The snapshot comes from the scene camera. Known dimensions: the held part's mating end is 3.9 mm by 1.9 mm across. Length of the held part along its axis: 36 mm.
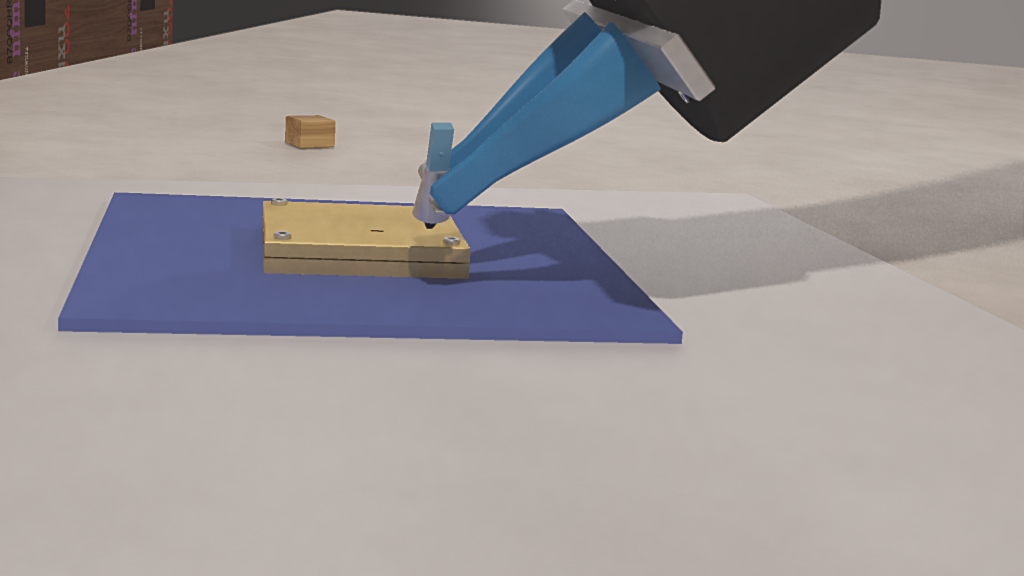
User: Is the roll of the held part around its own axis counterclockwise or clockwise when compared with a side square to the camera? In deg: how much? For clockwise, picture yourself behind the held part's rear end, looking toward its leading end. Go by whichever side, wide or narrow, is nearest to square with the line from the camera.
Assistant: Hard to tell from this view: somewhere between 15° clockwise and 22° counterclockwise. A closer look or another angle would help.

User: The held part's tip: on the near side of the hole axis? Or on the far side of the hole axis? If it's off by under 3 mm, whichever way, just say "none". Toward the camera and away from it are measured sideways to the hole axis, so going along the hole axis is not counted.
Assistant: Near side

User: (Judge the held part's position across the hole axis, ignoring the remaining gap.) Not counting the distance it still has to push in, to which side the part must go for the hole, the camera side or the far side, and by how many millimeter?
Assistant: To the far side, 28.4 mm.

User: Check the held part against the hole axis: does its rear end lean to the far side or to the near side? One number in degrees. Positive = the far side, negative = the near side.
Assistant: -21

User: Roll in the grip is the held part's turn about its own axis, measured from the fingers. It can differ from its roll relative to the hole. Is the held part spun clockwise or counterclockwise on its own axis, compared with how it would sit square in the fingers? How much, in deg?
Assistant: Can't tell exactly from this view: probably between 6° clockwise and 32° counterclockwise. I'd look again from closer, or from another side.

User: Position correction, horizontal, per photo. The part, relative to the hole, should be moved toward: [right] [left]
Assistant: Left

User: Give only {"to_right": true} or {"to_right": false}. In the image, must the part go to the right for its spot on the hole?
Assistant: {"to_right": false}

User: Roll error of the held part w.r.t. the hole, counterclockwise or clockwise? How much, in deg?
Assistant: Unclear from this view: somewhere between 2° clockwise and 35° counterclockwise. I'd look again from closer, or from another side.

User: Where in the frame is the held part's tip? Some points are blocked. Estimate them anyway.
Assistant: [429, 228]

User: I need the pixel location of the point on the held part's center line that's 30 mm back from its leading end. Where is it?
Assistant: [440, 144]

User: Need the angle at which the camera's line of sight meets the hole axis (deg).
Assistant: 78°

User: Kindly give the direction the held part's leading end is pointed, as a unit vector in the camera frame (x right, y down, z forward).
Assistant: [-0.14, 0.81, 0.56]

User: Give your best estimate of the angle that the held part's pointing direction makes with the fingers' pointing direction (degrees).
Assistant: 51°

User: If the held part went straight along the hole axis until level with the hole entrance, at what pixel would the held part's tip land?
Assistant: [427, 253]

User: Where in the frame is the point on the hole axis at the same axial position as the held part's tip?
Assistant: [378, 207]
